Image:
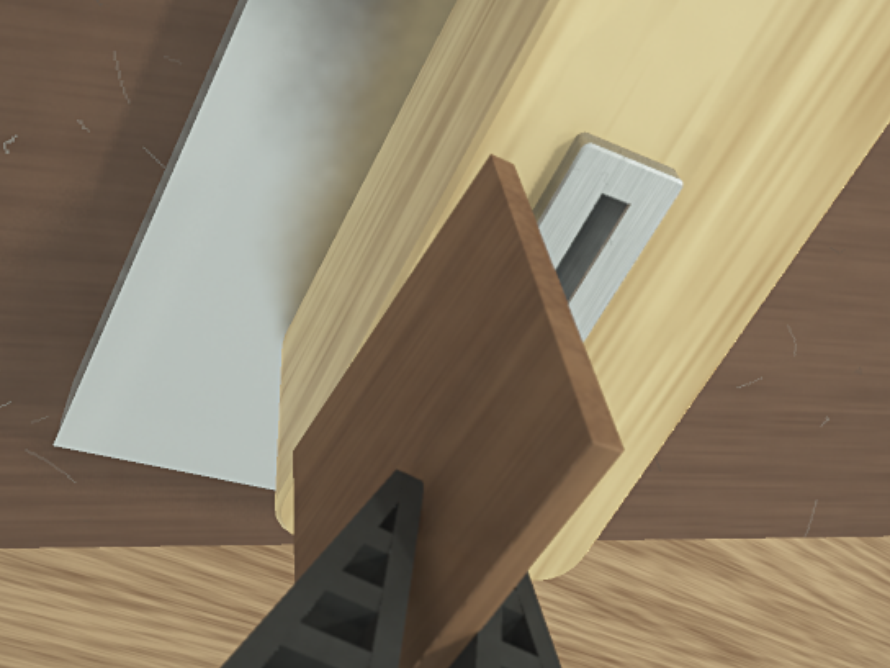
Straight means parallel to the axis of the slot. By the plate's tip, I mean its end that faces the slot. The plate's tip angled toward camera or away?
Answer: toward
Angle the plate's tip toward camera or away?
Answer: away
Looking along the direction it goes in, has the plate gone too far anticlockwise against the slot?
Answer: No
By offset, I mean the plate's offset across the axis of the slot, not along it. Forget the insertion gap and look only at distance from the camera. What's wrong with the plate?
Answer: Too close to the camera.
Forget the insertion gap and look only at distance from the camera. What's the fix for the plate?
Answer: Move it away from the camera.
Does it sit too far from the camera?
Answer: No.
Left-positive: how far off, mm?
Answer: 16.4 mm
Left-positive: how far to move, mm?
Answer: -16.4 mm
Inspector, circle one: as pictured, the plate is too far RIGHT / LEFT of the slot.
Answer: Left
